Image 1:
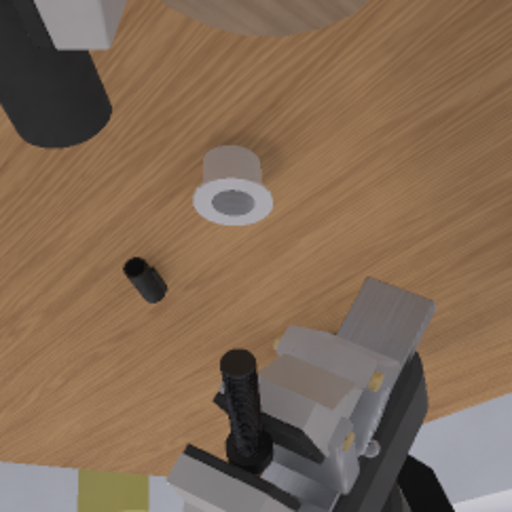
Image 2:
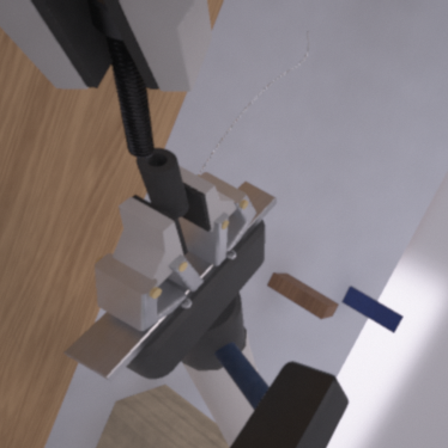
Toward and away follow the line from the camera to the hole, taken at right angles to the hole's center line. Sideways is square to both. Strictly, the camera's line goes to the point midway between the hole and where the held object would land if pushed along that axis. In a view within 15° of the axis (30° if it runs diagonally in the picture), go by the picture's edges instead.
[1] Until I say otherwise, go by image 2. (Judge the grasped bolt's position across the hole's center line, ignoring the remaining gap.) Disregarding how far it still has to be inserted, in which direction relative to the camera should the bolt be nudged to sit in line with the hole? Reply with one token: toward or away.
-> away
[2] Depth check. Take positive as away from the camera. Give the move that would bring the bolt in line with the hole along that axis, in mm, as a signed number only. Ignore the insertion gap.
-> +29.2
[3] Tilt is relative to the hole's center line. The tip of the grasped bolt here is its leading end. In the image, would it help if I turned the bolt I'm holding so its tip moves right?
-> Yes
